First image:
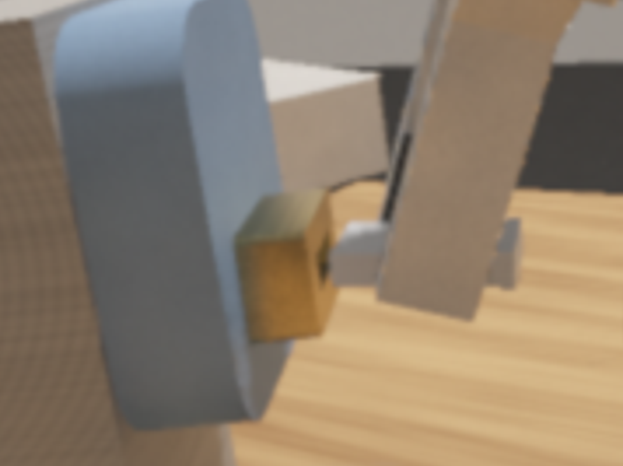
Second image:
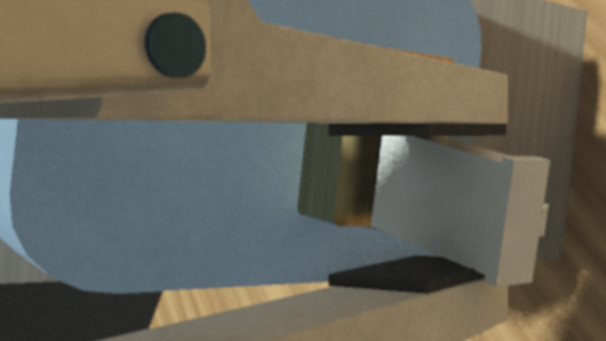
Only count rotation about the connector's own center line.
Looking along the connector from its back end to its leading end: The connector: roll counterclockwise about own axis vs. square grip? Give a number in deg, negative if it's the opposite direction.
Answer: -2
